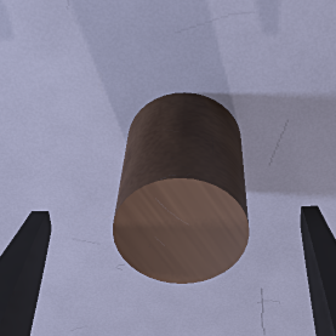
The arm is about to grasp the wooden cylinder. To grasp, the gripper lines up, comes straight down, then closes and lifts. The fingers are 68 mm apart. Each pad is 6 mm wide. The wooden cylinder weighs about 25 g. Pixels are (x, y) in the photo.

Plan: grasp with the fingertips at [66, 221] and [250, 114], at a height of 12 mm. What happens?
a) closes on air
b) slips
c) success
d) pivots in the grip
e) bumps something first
c
